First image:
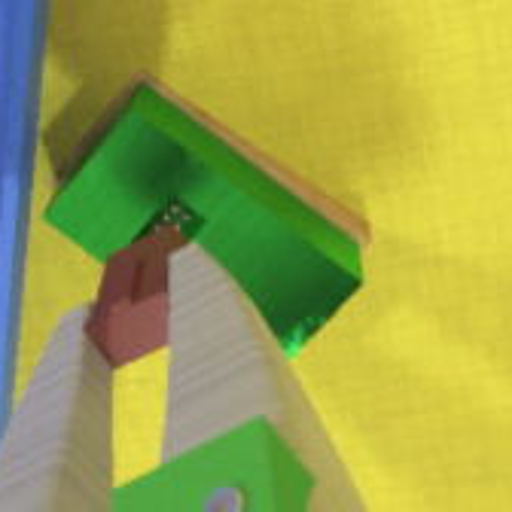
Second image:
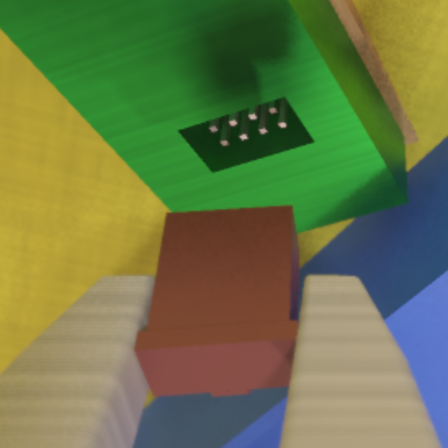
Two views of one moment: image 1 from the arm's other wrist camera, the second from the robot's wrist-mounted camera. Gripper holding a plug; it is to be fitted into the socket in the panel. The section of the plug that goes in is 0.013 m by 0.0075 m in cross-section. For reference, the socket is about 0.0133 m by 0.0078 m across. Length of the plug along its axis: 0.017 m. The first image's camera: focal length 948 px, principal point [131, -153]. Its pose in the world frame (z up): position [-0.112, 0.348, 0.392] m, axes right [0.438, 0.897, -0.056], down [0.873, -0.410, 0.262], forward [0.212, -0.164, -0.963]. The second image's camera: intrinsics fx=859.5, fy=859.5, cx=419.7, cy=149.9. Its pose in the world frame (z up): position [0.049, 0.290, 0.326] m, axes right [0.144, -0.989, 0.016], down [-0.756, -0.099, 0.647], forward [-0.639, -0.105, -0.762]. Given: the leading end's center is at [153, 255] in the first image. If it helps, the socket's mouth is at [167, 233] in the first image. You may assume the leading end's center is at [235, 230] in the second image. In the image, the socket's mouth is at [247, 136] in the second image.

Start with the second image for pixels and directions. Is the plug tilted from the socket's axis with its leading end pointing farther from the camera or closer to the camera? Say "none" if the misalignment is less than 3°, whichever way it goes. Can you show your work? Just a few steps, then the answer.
If it were straight, the plug would be seen about 52° from end-on
It's seen about 50° from end-on
Its back end leans 52 - 50 = 2° closer to the camera, so its leading end points farther from the camera
Answer: none
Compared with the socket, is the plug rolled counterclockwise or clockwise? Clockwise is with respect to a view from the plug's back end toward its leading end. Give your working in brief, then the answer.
Across its leading end, its midline runs from [173, 234] to [296, 226]
Matched to the socket, that would run from [181, 247] to [290, 212]
So it's rolled about 20° clockwise
Answer: Clockwise
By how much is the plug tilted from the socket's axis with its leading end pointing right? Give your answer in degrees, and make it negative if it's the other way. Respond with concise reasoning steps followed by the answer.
Leading end at [235, 230]
10 mm back along its center line: [228, 307]
If it were straight, that would be at [226, 309]
The difference has a component of 1.9 px right
At about 10.31 px/mm, that's 1.9 / 10.31 = 0.2 mm
Its back end leans asin(0.2 / 10) = 1° that way, so its leading end points left
Answer: -1
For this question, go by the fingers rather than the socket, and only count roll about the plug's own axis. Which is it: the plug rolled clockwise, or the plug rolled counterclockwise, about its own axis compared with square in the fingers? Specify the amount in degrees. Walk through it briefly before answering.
Across its leading end, its midline runs from [173, 234] to [296, 226]
Square in the fingers, that would run from [173, 234] to [296, 226]
So it's rolled about 0°
Answer: 0°
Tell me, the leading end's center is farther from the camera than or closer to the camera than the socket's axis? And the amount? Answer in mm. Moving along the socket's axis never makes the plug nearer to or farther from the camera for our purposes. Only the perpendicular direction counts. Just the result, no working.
3.2 mm farther
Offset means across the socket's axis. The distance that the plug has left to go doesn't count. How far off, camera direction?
3.2 mm too far from the camera.
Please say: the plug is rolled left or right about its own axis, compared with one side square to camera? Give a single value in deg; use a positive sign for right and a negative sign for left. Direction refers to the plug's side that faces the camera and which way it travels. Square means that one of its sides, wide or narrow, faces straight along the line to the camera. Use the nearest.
-12
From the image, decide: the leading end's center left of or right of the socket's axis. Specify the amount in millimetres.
0.1 mm left
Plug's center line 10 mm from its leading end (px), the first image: [144, 298]
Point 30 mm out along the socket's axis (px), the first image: [143, 355]
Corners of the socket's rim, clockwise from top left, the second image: [177, 130], [284, 96], [315, 142], [212, 173]
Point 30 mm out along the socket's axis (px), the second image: [220, 376]
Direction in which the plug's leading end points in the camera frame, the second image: [-0.09, -0.70, 0.71]
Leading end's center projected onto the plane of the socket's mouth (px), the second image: [243, 155]
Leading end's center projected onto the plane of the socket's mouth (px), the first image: [161, 216]
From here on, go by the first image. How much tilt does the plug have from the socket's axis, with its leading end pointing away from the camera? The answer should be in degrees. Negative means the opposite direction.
-3
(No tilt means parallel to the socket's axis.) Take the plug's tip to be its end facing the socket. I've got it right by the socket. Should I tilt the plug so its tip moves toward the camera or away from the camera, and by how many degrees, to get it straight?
Tip away from the camera, 3°
